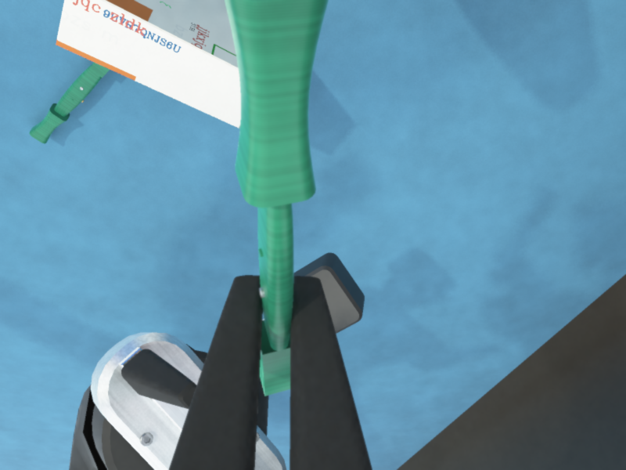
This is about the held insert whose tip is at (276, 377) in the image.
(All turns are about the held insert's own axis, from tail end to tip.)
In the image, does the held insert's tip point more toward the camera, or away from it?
Away

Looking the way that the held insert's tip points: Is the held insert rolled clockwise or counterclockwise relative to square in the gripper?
Counterclockwise
